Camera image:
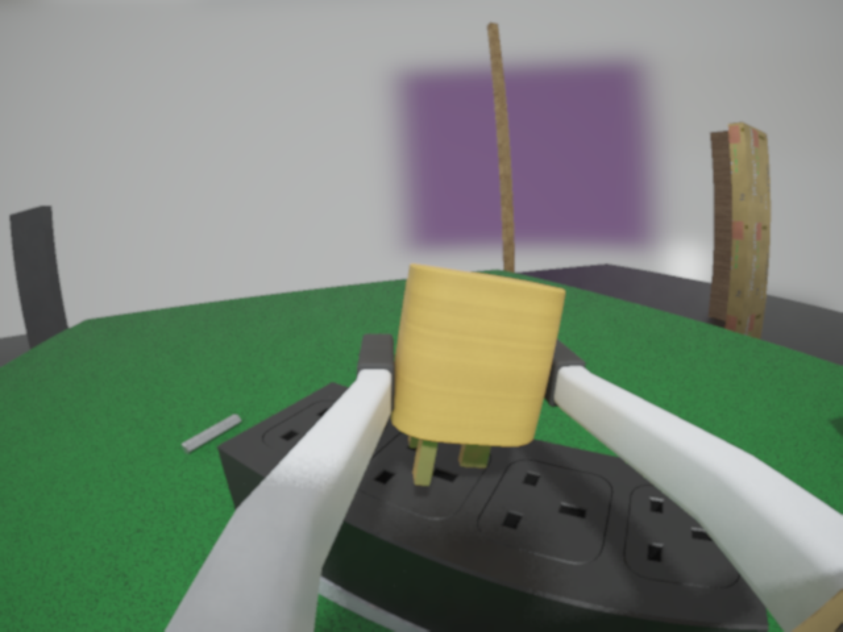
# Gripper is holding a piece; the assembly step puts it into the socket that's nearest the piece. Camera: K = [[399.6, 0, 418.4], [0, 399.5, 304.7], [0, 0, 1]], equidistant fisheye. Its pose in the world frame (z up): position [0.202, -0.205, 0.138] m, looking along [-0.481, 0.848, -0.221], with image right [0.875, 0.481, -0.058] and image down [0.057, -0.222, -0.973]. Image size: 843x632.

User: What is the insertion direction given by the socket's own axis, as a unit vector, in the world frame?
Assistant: [-0.09, 0.00, -1.00]
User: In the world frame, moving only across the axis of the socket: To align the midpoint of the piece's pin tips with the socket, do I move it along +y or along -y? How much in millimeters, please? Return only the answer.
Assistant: +y, 8.6 mm
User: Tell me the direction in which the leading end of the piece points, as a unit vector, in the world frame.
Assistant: [-0.13, -0.19, -0.97]
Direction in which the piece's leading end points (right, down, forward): [-0.15, 0.98, 0.12]
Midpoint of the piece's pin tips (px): [448, 463]
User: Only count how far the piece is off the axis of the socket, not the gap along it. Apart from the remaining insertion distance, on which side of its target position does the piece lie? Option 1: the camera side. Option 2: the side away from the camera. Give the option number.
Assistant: 1
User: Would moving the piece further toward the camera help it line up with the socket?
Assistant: No
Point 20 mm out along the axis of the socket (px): [426, 420]
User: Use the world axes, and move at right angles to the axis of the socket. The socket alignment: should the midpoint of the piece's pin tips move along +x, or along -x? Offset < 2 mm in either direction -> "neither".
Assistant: -x
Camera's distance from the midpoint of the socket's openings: 14.3 cm
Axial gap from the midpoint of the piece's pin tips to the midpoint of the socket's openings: 12.6 mm
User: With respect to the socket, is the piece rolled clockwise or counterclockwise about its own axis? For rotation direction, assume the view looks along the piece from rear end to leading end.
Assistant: Counterclockwise
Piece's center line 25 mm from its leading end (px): [463, 388]
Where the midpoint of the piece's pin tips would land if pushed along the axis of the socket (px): [446, 493]
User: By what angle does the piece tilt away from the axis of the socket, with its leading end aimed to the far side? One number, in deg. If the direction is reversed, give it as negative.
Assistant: -8.9
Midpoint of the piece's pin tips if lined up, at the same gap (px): [425, 439]
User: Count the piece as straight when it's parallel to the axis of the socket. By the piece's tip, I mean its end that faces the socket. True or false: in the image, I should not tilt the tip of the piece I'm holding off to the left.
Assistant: True
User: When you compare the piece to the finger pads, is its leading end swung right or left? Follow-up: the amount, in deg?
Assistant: Left, 7.5°
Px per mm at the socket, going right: 2.9
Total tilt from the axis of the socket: 11.4°
